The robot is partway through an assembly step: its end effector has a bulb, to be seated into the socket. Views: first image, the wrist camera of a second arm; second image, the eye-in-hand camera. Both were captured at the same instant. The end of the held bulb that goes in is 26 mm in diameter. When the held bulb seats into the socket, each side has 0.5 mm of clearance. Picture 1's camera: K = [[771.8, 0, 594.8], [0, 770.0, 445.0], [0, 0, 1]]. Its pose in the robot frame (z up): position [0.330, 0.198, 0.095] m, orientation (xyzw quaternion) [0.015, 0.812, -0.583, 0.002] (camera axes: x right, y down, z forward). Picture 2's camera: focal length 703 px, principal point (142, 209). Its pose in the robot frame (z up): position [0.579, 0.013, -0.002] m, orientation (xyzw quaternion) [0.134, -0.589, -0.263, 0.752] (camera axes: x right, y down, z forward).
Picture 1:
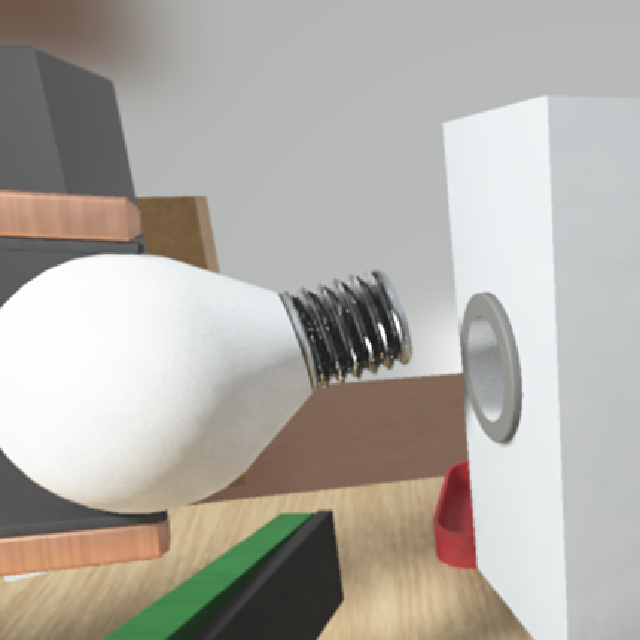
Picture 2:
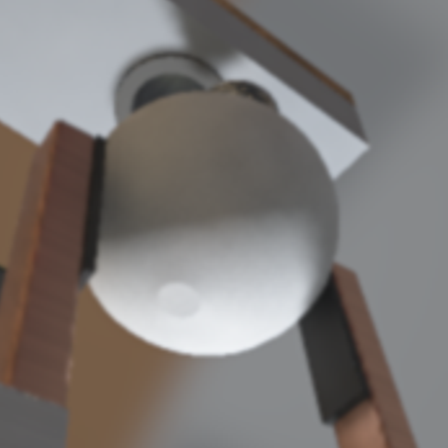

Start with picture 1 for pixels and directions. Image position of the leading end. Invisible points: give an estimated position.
(394, 316)
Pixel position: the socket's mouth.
(485, 369)
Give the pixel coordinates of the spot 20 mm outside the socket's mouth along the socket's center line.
(407, 378)
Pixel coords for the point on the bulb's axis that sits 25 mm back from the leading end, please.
(297, 343)
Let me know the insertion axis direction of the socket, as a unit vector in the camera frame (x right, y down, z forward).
[0.89, -0.16, 0.43]
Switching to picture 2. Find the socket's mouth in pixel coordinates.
(172, 111)
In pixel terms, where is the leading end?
(238, 118)
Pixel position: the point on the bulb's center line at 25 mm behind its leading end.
(226, 155)
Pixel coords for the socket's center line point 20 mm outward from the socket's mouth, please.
(168, 141)
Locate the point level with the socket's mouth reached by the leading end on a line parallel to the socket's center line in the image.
(237, 92)
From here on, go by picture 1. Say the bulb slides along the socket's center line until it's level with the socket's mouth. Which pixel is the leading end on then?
(459, 310)
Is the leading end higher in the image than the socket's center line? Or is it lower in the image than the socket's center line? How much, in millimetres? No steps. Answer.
15.7 mm higher
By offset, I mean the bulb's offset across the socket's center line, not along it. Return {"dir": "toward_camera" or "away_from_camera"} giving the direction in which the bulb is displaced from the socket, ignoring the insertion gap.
{"dir": "away_from_camera"}
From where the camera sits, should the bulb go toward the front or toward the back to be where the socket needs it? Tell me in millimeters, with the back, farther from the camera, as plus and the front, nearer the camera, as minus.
-15.2 mm
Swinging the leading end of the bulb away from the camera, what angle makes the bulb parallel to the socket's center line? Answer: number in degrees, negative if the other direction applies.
0
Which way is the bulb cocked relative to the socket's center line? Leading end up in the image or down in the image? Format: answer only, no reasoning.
Up
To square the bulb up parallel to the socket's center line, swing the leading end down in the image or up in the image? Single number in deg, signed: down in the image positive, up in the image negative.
10
